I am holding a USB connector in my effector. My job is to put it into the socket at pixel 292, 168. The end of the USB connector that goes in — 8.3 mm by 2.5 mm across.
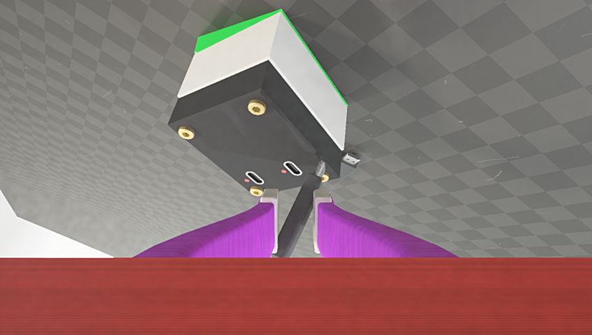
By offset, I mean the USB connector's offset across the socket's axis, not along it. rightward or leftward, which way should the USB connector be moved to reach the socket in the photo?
leftward
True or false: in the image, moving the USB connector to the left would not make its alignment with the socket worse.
True
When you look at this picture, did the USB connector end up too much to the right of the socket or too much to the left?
right
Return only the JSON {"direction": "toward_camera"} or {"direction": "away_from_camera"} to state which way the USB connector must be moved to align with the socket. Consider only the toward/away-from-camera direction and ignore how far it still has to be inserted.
{"direction": "away_from_camera"}
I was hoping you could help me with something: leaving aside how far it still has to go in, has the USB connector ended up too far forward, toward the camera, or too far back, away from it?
forward
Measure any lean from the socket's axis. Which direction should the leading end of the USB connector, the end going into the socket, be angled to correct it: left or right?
left
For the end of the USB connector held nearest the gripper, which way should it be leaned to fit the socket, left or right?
right
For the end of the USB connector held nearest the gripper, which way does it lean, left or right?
left
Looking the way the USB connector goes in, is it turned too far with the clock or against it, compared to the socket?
With it
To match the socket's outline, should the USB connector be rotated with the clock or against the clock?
against
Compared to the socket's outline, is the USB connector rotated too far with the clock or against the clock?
with
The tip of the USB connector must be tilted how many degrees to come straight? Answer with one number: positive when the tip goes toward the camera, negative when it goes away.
-10°
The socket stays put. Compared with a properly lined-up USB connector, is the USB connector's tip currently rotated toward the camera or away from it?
The tip is rotated 10° toward the camera.
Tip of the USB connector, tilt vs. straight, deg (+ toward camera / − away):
10°
